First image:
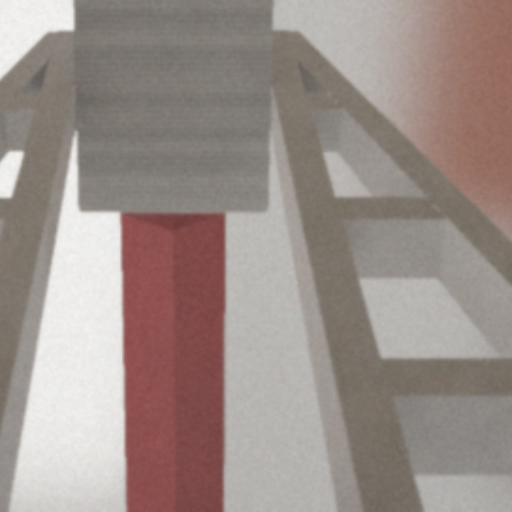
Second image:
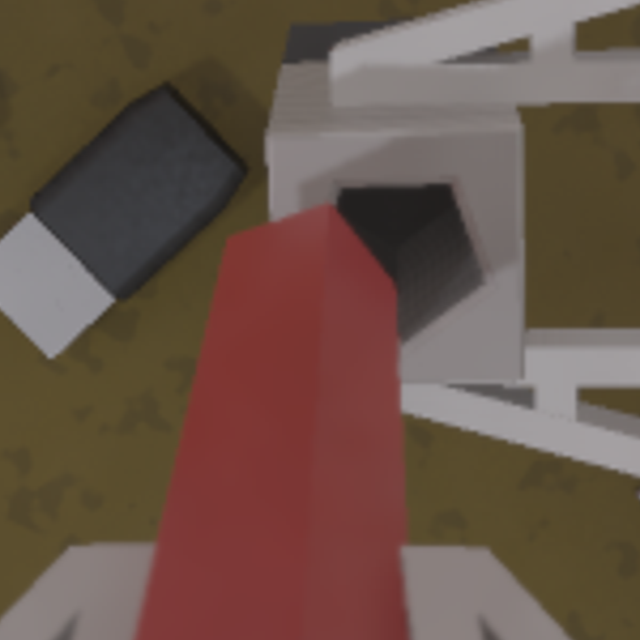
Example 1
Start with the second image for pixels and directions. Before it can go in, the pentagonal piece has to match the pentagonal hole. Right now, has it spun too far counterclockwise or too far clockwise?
counterclockwise

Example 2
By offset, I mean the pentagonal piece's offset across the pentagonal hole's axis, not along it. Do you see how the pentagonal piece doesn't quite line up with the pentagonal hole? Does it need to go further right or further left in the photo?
It needs to go further right.

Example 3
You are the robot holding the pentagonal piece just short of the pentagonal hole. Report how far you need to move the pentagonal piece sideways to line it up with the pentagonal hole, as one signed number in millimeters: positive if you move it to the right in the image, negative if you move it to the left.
+6.8 mm
